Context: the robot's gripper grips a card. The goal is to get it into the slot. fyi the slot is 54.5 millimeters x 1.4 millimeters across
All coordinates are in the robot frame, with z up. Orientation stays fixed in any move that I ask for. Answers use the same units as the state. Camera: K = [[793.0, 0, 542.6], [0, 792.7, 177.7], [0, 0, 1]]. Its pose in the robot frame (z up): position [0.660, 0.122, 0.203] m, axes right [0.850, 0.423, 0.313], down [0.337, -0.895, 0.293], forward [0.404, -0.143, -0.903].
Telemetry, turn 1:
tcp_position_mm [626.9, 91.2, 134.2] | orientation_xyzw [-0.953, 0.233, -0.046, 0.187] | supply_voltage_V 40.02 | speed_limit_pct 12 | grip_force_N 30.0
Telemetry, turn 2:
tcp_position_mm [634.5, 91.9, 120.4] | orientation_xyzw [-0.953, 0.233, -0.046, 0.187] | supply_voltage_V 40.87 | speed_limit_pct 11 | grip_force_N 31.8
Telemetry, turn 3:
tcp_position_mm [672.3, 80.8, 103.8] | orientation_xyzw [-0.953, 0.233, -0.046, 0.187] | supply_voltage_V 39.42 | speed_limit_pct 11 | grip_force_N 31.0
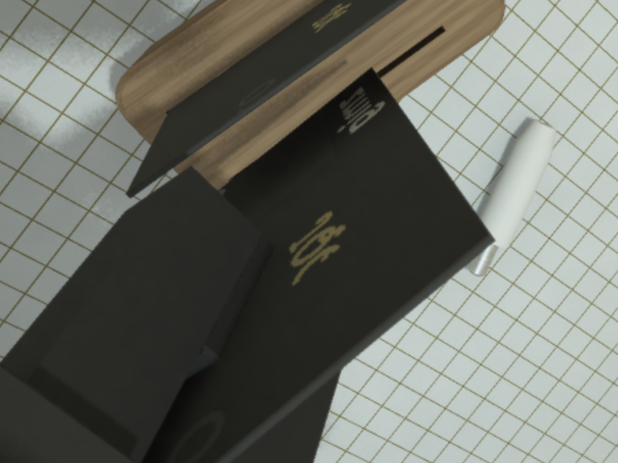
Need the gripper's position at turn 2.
[634.5, 91.9, 120.4]
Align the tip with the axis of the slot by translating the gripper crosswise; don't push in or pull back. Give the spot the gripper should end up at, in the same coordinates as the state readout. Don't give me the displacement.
[684.7, 92.8, 103.8]
